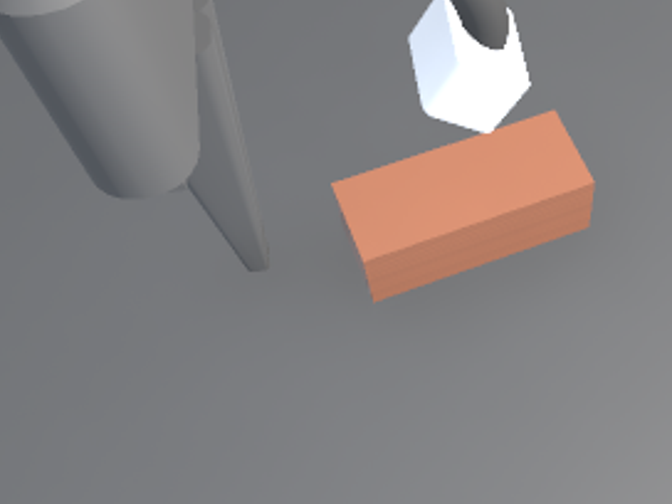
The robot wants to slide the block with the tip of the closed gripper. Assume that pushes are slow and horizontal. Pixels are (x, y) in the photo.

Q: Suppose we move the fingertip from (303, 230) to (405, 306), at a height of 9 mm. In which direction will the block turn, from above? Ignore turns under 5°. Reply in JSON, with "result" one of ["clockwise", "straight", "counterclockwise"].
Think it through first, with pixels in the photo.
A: In the photo, it goes mostly right.
The center of mass is at (464, 206). Projected to the push's height, it's at (464, 214).
The push's line passes below the center of mass.
Pushing right, below the center of mass, turns it counterclockwise.
Answer: {"result": "counterclockwise"}
